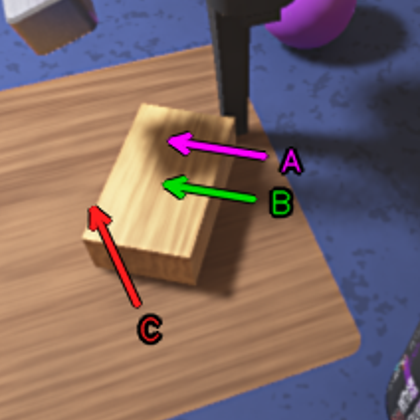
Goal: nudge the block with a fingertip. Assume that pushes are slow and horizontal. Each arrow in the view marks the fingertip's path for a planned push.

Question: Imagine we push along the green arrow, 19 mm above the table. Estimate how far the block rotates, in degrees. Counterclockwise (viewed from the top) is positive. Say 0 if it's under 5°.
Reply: 0
